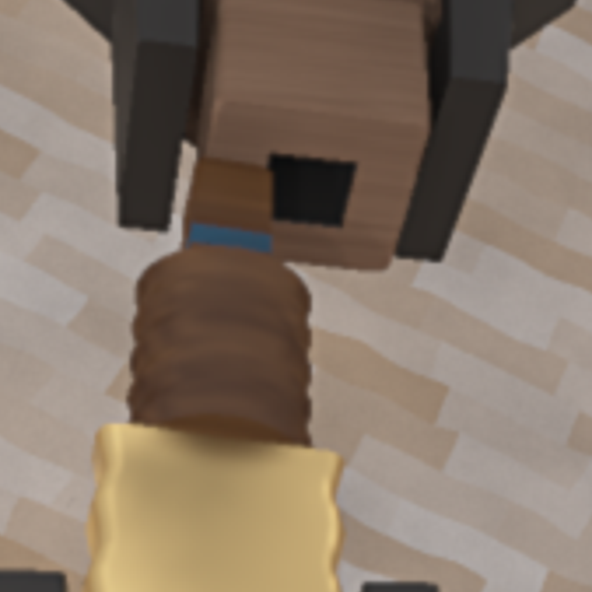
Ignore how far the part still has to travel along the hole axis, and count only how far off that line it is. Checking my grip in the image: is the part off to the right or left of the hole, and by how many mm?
Left, 6 mm

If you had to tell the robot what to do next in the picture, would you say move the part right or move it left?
I'd say move it right.

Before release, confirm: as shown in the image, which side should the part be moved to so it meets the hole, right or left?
Right

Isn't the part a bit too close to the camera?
Yes

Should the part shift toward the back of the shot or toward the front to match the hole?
Toward the back
